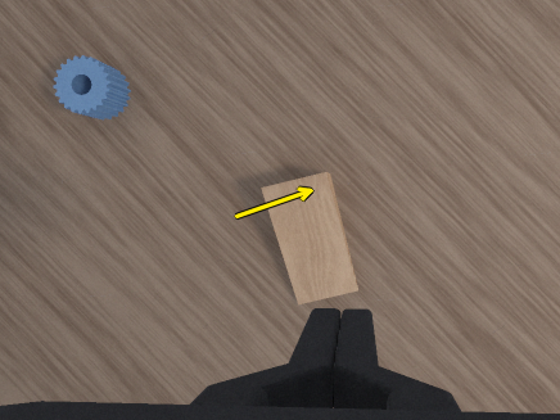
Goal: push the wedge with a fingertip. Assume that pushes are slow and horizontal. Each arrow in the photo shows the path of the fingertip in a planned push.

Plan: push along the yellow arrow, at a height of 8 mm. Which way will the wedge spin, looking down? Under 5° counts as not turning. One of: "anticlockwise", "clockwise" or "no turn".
clockwise
